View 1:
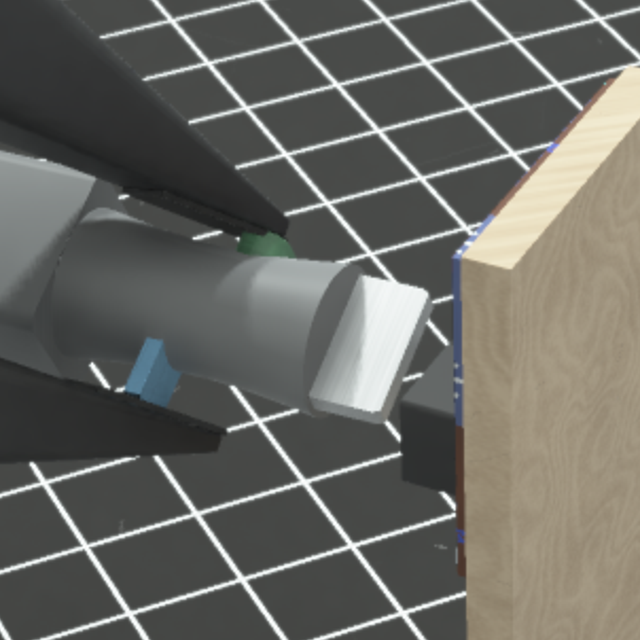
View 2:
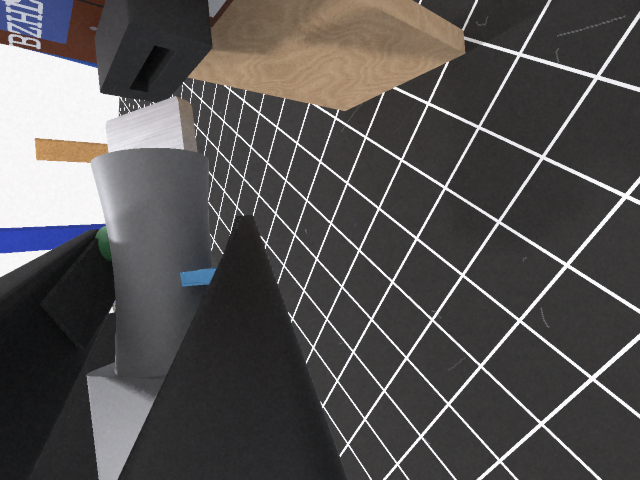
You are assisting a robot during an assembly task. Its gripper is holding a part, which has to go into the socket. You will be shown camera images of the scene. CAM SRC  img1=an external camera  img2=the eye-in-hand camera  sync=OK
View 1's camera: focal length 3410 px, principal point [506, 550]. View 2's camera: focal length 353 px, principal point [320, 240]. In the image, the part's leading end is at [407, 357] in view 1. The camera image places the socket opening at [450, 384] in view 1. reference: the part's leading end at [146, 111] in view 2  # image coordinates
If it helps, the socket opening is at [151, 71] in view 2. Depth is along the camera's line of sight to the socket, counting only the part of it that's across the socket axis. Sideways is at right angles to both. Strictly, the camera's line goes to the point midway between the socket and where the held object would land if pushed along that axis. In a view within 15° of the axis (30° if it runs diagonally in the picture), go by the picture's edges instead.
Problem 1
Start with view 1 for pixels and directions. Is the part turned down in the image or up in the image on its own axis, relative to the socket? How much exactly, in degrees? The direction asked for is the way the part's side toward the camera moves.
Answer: Down, 28°
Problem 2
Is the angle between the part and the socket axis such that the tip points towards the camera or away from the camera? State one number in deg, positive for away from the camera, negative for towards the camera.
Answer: 1
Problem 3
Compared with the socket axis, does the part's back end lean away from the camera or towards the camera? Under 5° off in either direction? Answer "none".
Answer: none
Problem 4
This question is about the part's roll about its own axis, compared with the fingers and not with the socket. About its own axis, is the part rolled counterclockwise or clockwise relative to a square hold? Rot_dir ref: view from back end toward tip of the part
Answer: Counterclockwise
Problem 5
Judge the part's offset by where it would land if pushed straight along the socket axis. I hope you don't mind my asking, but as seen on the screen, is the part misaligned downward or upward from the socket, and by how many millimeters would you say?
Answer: Upward, 2 mm
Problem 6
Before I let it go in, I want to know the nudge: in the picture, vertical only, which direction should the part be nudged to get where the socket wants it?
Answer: Down
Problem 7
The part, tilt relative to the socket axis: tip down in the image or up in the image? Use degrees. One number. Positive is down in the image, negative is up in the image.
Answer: -2
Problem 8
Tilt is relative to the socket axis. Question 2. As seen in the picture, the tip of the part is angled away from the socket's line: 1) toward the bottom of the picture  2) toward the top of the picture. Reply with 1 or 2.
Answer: 2
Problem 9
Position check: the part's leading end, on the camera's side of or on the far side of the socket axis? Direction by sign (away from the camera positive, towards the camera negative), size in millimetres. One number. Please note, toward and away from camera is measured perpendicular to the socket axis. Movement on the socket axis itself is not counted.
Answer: 1
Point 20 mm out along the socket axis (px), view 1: [317, 348]
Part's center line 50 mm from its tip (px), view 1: [80, 281]
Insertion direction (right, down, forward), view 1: [0.90, 0.26, -0.34]
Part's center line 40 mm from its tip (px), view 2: [170, 312]
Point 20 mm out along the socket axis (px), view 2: [161, 174]
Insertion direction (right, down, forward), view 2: [-0.09, -1.00, -0.01]
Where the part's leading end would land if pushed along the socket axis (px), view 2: [143, 74]
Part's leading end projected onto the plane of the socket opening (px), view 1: [456, 370]
